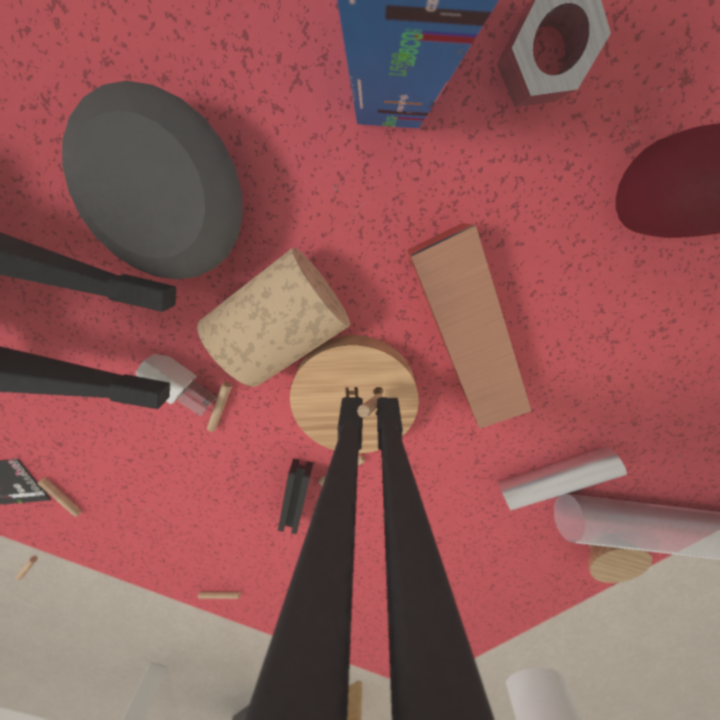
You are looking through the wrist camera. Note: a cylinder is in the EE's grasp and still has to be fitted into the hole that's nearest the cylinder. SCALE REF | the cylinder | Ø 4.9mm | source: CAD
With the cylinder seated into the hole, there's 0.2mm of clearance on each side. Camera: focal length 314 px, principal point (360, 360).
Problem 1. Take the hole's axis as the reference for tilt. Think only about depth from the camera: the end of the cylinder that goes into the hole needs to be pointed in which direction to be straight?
Toward the camera

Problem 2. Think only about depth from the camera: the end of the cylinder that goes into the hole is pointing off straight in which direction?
Away from the camera

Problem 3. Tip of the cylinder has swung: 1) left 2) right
2
